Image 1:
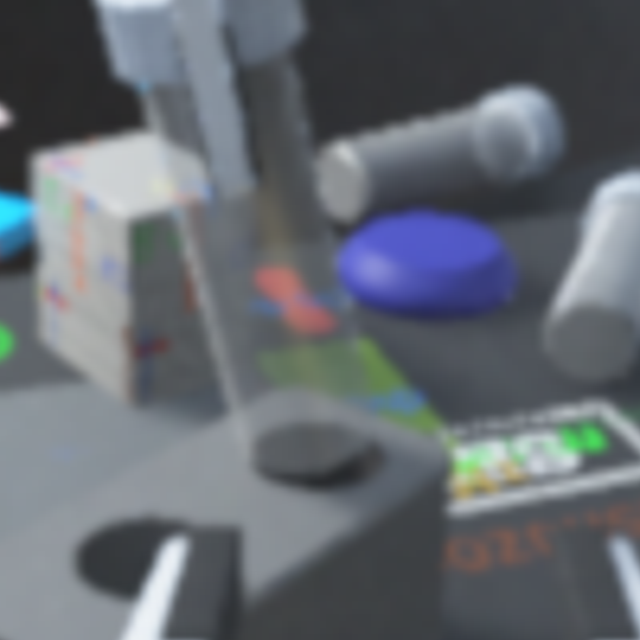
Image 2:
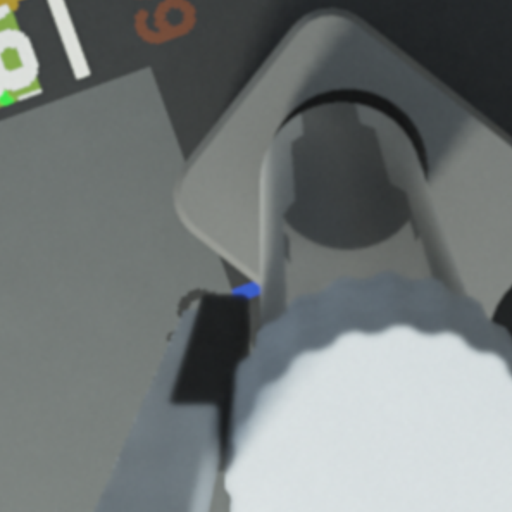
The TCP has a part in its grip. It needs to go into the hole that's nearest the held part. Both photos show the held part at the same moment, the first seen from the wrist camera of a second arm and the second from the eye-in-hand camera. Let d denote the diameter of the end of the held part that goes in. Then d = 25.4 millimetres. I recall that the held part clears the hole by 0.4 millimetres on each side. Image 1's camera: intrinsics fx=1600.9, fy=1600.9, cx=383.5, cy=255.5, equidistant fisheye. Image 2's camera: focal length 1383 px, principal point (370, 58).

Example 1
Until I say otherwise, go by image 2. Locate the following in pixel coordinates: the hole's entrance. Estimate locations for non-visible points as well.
(347, 169)

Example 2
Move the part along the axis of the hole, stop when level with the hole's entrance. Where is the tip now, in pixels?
(340, 176)

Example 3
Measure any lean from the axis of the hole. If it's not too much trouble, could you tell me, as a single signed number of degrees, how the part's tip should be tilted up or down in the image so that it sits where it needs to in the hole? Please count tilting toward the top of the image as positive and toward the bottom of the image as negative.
-14°

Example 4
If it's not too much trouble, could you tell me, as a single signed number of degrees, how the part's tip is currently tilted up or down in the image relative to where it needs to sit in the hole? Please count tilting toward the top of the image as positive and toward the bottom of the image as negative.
+14°

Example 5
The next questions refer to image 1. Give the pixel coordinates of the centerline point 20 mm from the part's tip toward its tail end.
(287, 347)

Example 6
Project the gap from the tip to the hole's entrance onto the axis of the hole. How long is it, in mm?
3.0 mm

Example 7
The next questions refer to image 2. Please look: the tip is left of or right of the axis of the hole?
Left

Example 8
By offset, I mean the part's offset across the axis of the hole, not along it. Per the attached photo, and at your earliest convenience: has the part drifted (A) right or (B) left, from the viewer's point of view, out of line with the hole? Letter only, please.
B

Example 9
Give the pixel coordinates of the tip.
(340, 177)

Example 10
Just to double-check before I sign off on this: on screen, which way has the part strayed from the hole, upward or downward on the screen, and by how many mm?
Downward, 1.1 mm

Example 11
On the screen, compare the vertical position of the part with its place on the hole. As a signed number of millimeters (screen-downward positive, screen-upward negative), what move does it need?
-1.1 mm

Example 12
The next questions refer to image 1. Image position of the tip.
(311, 438)

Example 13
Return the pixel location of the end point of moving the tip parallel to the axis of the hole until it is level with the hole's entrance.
(310, 452)

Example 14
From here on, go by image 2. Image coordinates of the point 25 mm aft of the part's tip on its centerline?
(349, 232)

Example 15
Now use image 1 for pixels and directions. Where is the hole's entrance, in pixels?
(316, 455)

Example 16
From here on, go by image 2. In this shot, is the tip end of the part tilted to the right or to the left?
It's tilted to the left.

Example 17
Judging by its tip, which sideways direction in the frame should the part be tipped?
Right

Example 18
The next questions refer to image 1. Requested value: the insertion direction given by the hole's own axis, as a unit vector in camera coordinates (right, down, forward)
[-0.05, 0.92, 0.39]

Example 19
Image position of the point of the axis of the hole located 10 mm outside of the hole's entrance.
(318, 408)

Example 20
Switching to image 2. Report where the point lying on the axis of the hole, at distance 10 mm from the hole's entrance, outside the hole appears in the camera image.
(348, 173)

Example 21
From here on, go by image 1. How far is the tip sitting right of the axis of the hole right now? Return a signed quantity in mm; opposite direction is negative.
-1.1

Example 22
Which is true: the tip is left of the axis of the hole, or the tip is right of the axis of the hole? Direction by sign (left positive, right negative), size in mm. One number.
1.1
